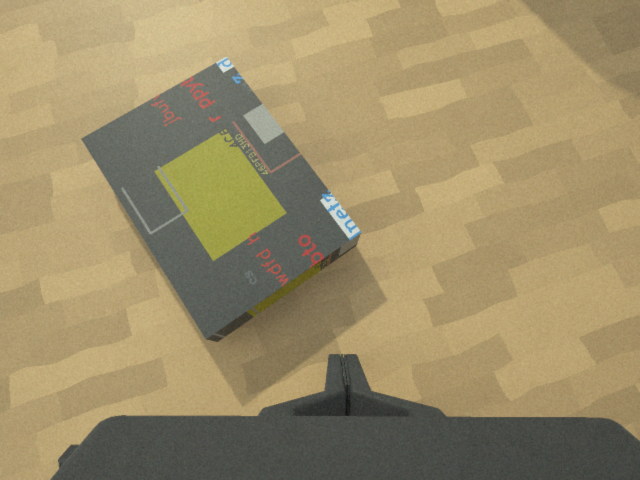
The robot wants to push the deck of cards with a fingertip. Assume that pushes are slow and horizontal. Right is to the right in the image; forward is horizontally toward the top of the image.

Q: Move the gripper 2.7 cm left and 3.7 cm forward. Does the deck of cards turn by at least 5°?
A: No.

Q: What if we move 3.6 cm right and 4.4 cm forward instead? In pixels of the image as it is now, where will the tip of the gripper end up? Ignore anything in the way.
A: (437, 249)

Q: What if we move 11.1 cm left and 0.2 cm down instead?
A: (26, 369)

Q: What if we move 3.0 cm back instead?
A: (344, 464)

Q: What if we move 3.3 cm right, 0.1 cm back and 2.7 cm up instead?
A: (461, 374)
